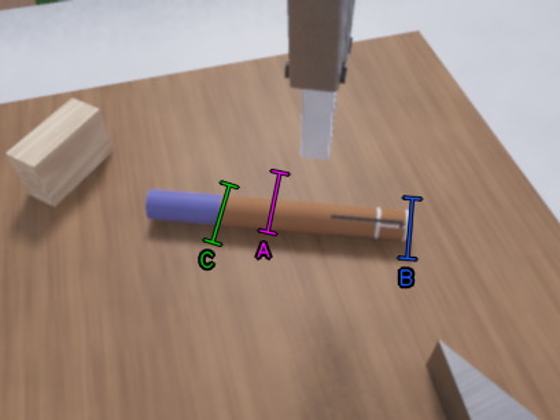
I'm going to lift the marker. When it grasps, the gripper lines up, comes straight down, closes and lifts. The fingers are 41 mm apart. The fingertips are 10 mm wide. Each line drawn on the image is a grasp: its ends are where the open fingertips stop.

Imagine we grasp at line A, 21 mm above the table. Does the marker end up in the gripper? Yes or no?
No
